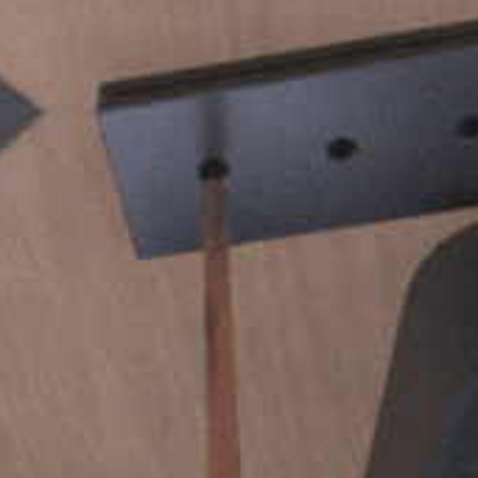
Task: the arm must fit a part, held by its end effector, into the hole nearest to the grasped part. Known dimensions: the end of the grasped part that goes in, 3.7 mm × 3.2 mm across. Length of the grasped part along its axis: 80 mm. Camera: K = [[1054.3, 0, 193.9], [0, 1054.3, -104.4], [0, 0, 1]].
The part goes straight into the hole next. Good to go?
Yes. It's lined up and straight, so slide it straight in.
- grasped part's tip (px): x=214, y=186
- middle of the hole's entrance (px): x=213, y=171
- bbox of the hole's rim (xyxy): [199, 159, 227, 183]
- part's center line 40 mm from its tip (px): x=222, y=423
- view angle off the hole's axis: 37 deg
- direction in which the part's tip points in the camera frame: [0.00, -0.38, 0.92]
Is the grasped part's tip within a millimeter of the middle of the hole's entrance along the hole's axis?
no
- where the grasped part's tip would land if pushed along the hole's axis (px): x=213, y=172
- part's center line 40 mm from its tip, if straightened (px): x=220, y=423
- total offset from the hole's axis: 0 mm
